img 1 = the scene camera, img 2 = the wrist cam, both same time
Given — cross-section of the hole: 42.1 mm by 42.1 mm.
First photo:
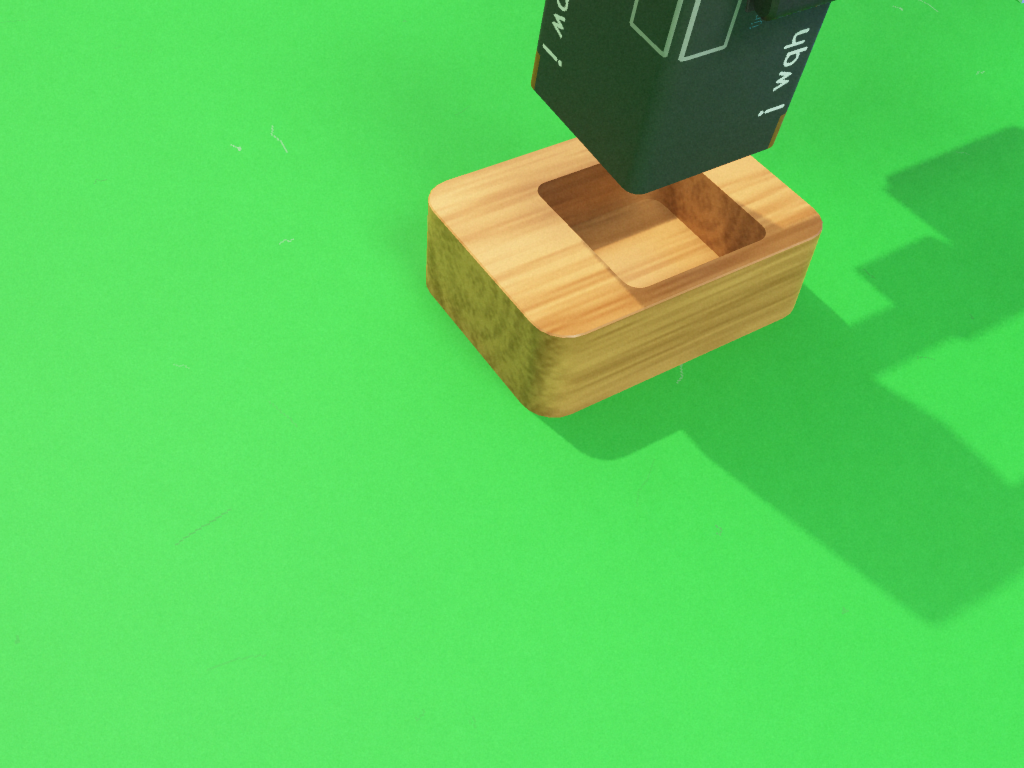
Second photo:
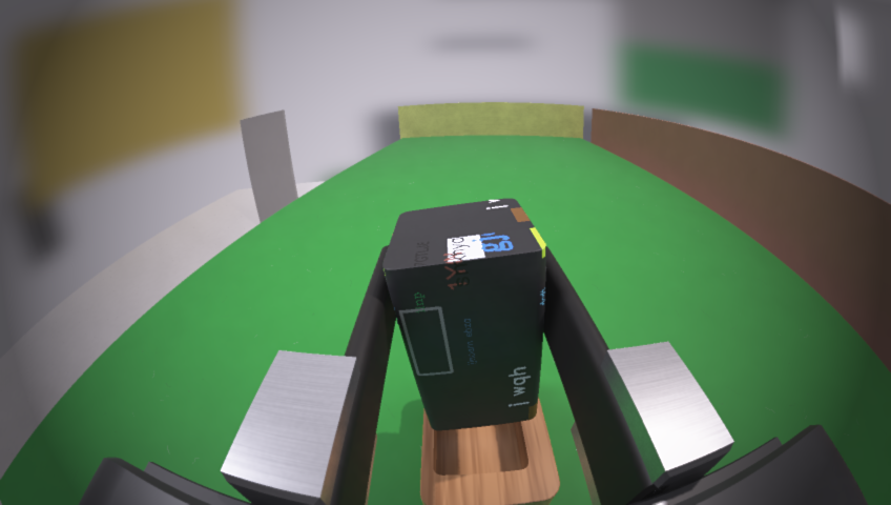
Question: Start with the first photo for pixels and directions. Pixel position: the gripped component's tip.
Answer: (651, 112)
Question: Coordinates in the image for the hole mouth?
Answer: (650, 210)
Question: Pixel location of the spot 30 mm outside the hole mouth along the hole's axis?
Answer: (673, 106)
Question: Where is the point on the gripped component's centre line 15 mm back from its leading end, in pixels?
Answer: (668, 56)
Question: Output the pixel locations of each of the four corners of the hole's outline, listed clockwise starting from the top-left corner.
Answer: (531, 187), (665, 140), (773, 235), (633, 292)
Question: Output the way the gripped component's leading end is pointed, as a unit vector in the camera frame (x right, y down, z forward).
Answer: [-0.13, 0.60, 0.79]
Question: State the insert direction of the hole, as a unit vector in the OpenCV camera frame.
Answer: [-0.08, 0.67, 0.74]
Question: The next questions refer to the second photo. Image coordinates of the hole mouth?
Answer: (478, 434)
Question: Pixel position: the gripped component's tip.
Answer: (479, 386)
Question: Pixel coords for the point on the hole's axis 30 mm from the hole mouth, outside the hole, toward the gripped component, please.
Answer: (481, 397)
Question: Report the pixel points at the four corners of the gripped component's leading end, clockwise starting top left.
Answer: (432, 357), (519, 346), (538, 418), (429, 431)
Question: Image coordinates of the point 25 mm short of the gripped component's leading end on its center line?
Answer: (475, 344)
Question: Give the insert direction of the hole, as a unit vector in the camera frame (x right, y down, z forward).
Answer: [0.05, 0.90, 0.44]
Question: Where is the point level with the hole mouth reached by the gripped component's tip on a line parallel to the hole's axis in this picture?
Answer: (477, 424)
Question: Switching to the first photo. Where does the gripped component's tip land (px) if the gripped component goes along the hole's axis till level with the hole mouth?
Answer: (630, 218)
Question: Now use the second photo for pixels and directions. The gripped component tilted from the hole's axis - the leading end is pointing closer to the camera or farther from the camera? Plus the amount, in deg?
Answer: 1° farther
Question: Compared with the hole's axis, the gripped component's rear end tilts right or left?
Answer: Left
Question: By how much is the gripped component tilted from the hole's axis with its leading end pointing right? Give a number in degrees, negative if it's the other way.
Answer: 5
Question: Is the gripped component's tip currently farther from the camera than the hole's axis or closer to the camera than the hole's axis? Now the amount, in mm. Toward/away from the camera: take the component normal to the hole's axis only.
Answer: 6.1 mm farther
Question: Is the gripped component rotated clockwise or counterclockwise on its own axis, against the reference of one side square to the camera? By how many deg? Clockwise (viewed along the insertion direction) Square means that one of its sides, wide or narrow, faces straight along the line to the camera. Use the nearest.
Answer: 0°
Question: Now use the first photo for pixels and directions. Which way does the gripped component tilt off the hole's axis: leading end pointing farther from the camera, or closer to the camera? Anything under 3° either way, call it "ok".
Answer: Farther
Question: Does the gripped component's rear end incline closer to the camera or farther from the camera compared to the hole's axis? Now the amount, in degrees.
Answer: 4° closer
